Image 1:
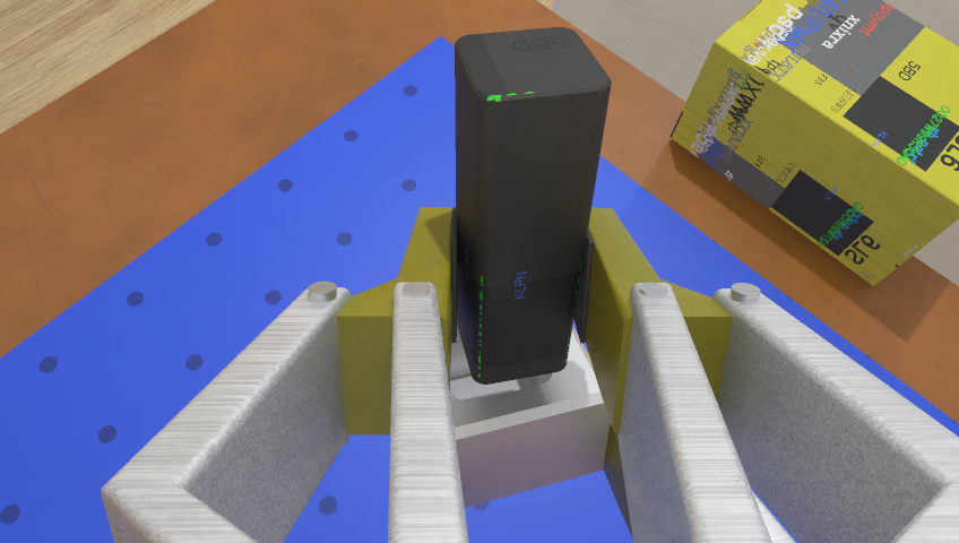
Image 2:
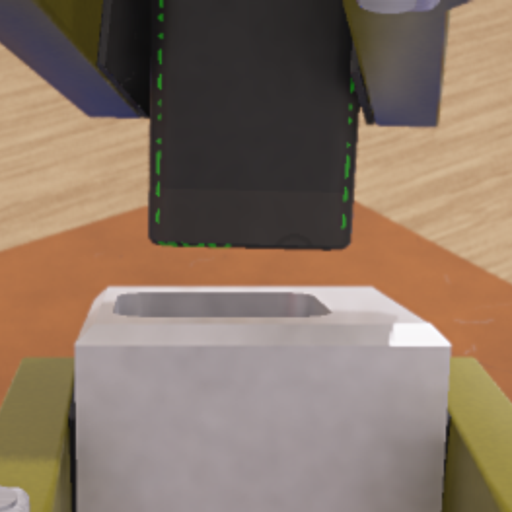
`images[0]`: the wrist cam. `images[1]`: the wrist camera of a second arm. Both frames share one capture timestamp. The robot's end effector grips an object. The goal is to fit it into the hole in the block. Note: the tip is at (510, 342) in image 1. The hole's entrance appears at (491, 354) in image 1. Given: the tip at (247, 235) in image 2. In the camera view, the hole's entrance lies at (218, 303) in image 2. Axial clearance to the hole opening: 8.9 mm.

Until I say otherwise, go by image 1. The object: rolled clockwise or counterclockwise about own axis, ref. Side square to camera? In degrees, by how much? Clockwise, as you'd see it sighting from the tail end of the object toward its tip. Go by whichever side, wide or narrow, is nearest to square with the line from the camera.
18° counterclockwise
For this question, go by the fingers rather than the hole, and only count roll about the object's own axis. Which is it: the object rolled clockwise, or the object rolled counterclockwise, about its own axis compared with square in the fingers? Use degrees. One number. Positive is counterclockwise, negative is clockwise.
12
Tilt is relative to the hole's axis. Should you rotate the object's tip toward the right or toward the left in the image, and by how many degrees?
Toward the right, 2°
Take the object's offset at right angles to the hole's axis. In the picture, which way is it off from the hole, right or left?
right
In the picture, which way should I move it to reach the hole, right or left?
left
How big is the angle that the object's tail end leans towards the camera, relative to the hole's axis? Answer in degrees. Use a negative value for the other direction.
3
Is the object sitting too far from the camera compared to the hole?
No
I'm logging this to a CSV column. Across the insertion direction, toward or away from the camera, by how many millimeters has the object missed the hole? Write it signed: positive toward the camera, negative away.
4.2
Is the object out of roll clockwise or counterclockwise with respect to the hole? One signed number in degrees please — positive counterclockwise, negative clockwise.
-3
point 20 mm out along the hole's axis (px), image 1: (491, 297)
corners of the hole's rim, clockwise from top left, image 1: (430, 330), (523, 309), (558, 380), (455, 405)
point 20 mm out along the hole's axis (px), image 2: (220, 142)
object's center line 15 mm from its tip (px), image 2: (252, 108)
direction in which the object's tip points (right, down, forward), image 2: [-0.02, 0.95, 0.30]
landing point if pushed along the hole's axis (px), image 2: (246, 308)
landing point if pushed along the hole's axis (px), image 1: (509, 366)
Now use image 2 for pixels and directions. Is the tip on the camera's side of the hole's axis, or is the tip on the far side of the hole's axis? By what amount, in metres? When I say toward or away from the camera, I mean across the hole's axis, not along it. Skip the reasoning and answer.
0.0052 m to the camera's side
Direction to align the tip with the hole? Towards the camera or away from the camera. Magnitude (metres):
0.0052 m away
